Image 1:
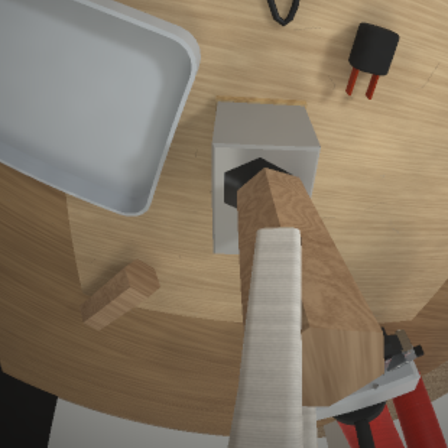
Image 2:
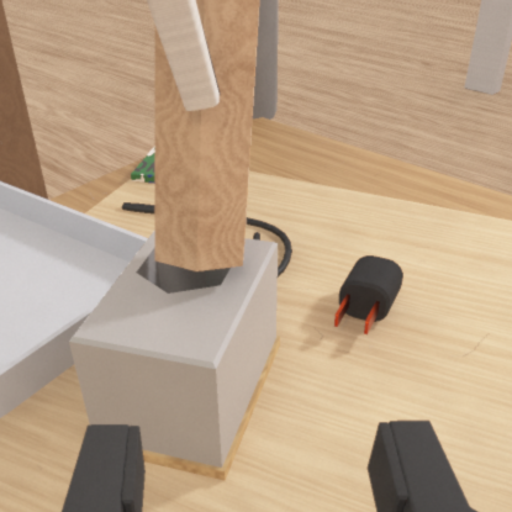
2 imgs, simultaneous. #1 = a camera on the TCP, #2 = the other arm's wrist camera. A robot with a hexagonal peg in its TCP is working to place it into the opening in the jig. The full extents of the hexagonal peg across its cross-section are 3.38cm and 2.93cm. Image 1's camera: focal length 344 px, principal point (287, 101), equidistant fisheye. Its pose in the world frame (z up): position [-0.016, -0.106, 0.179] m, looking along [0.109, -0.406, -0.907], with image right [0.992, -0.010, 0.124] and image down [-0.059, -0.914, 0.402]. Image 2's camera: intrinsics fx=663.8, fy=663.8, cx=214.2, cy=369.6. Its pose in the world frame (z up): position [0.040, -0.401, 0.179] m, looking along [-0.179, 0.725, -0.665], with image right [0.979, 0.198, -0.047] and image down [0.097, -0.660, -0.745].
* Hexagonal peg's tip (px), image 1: (271, 200)
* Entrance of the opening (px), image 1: (257, 189)
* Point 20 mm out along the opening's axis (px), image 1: (259, 217)
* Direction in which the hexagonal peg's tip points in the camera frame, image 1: [-0.15, -0.14, 0.98]
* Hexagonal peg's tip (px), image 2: (201, 255)
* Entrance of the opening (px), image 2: (186, 264)
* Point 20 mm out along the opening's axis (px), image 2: (182, 214)
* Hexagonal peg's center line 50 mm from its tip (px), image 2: (206, 99)
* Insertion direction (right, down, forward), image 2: [0.05, 0.75, 0.67]
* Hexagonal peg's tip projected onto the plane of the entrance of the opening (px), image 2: (202, 270)
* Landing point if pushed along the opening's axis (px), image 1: (270, 192)

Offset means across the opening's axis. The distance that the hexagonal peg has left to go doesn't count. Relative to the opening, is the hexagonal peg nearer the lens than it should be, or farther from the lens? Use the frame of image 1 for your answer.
Farther

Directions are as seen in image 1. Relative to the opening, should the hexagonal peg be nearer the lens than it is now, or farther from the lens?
Nearer

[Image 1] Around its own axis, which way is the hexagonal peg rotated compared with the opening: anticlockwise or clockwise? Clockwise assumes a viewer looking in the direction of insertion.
Anticlockwise

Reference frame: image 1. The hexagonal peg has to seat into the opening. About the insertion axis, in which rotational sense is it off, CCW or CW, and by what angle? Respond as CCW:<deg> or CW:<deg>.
CCW:15

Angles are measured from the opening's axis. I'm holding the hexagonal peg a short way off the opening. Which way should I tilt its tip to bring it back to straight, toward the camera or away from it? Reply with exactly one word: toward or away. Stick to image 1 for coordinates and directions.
toward

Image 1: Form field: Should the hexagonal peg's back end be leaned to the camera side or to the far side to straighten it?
The back end should be leaned 16° to the far side.

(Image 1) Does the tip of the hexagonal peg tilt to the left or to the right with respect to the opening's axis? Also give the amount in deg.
Left, 2 degrees

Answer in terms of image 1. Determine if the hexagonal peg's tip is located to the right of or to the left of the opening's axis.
Right

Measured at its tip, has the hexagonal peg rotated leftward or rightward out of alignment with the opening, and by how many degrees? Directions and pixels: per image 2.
Leftward, 6°

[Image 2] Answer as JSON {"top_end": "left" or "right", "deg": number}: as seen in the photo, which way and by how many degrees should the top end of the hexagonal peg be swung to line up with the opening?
{"top_end": "left", "deg": 6}
